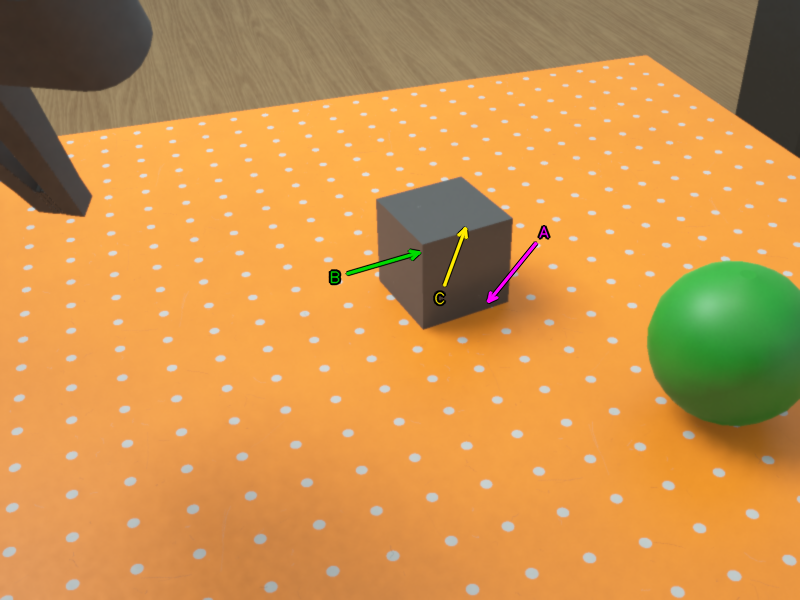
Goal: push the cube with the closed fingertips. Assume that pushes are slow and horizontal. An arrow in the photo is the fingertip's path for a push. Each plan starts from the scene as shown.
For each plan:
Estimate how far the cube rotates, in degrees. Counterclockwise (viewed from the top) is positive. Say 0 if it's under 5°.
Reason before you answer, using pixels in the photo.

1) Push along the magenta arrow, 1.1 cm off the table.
Center of mass: (442, 251)
Path: (535, 243) to (488, 301)
Looking along the push, its line passes 3.2 cm left of the center of mass.
Pushing on the left turns it clockwise.
Answer: -47

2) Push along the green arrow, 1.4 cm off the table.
Center of mass: (442, 251)
Path: (347, 273) to (418, 252)
Looking along the push, its line passes 2.1 cm left of the center of mass.
Pushing on the left turns it clockwise.
Answer: -29
